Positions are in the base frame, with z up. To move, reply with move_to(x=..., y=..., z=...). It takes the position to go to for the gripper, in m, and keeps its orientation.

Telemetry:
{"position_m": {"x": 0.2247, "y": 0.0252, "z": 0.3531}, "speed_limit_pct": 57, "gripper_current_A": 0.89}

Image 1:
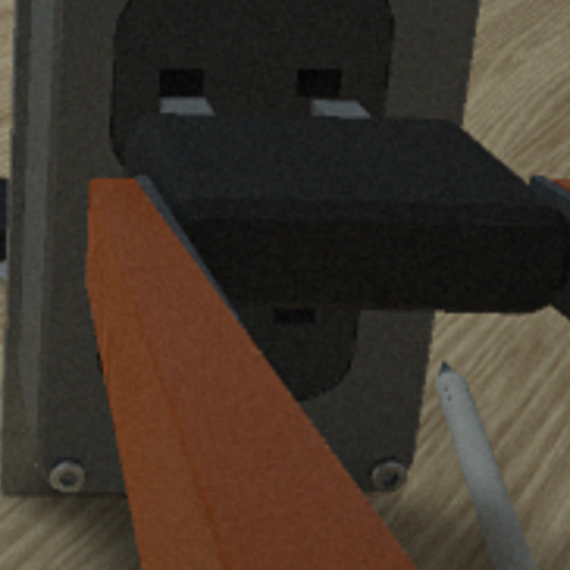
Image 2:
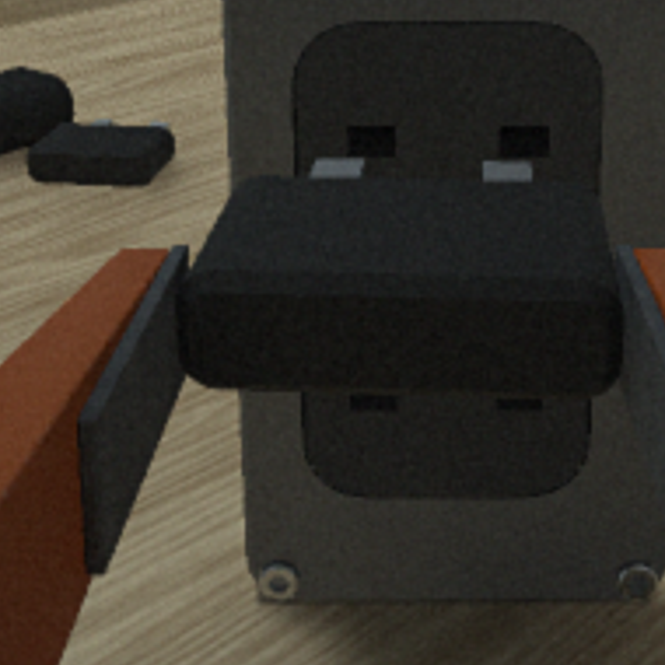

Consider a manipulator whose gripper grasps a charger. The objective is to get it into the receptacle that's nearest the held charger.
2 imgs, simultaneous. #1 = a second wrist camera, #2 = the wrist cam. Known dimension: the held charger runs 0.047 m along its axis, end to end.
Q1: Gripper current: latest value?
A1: 0.89 A
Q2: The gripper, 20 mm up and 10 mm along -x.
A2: move_to(x=0.2147, y=0.0252, z=0.3731)
